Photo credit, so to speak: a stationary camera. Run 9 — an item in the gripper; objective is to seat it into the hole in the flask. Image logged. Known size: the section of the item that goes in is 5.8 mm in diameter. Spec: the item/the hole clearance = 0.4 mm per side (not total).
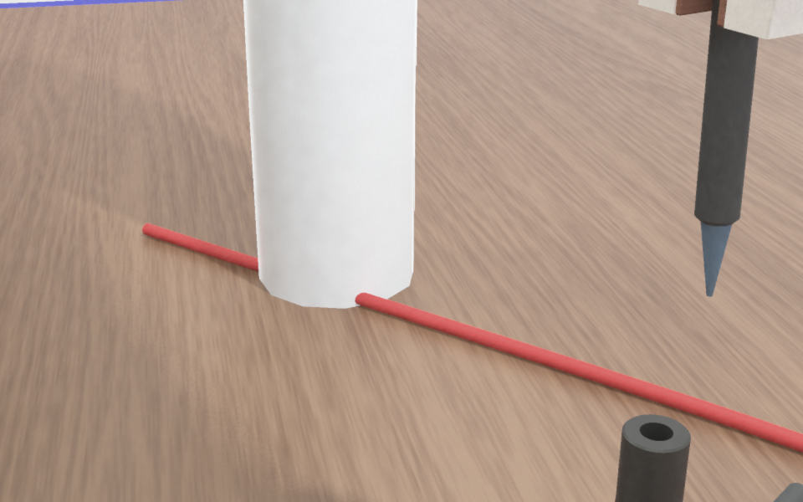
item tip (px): x=709, y=295
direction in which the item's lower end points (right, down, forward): [0.02, 0.92, 0.38]
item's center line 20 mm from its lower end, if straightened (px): x=721, y=197
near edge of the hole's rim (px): x=655, y=440
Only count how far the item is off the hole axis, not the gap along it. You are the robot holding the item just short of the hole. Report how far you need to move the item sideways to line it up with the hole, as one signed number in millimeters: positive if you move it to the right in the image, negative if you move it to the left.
-6.9 mm
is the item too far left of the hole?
no
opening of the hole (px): x=656, y=431
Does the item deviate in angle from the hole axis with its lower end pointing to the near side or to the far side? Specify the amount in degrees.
1 deg to the near side
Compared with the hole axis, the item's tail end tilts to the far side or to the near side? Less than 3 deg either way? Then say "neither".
neither
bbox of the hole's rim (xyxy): [639, 422, 673, 441]
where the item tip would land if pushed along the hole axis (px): x=694, y=416
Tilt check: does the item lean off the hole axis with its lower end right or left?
right
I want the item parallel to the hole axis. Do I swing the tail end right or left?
right
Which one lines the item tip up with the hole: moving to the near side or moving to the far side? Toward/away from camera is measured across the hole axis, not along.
near side
